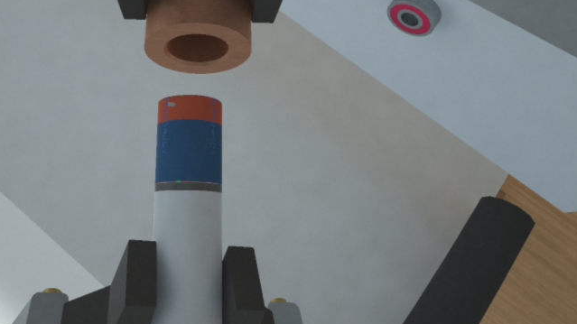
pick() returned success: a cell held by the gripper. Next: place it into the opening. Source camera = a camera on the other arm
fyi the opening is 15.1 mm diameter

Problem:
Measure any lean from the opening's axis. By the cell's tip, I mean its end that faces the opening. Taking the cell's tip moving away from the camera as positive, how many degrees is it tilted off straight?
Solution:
-6.8°
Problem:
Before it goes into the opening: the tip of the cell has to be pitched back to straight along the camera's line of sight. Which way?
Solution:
Away from the lens
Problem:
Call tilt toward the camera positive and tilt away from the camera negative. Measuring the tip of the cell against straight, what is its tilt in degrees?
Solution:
+6.8°
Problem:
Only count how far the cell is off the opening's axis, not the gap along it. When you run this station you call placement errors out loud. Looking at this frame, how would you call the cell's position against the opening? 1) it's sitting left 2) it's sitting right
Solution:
1
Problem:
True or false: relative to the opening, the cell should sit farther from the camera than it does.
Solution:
True
